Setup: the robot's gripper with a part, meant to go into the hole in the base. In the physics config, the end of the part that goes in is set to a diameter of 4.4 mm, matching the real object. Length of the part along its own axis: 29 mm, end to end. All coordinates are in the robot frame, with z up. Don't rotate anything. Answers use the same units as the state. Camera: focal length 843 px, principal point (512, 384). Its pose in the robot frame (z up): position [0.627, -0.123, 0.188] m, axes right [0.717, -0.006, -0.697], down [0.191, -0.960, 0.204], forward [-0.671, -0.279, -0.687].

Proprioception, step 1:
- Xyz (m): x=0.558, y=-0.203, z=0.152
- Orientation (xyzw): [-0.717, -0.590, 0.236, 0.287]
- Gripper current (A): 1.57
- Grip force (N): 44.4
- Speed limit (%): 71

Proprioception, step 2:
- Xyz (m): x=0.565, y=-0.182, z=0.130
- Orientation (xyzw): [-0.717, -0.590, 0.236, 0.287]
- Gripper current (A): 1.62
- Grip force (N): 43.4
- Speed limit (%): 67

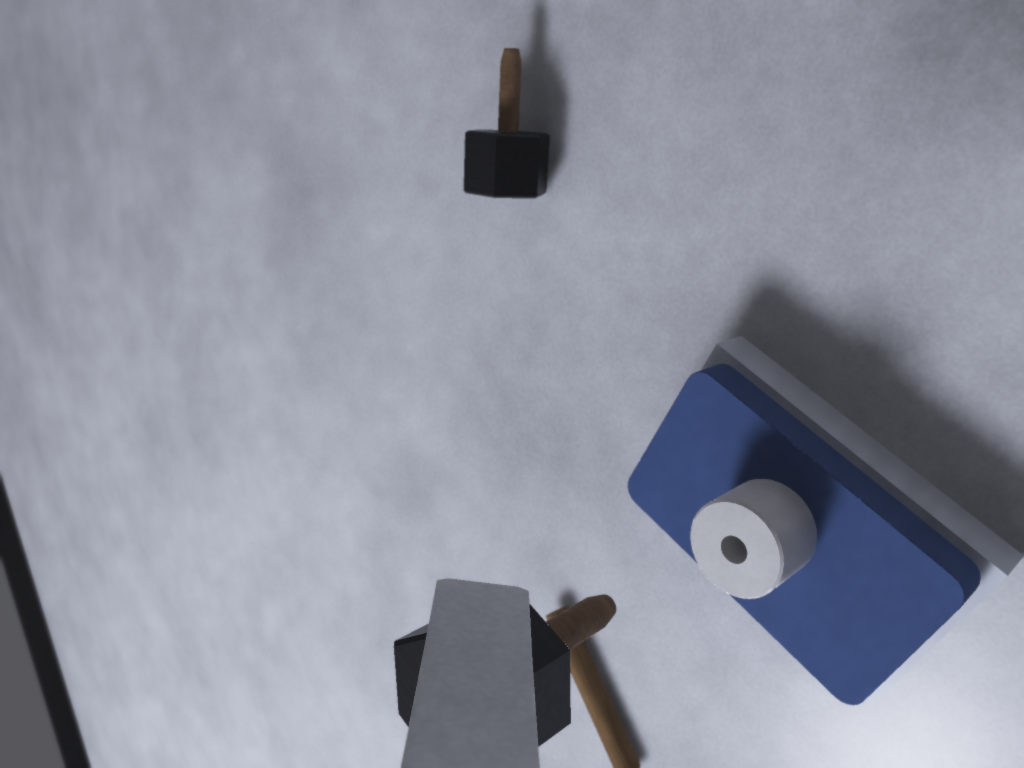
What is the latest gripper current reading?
1.62 A

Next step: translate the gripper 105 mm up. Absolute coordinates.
x=0.565, y=-0.182, z=0.235
